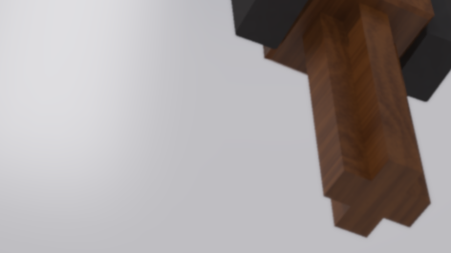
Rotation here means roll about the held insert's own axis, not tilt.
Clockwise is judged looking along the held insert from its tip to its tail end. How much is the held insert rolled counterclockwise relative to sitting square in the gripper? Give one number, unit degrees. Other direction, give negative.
-3
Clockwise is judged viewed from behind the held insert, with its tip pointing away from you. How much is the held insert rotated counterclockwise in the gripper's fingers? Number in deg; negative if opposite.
+3
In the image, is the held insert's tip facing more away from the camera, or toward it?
toward
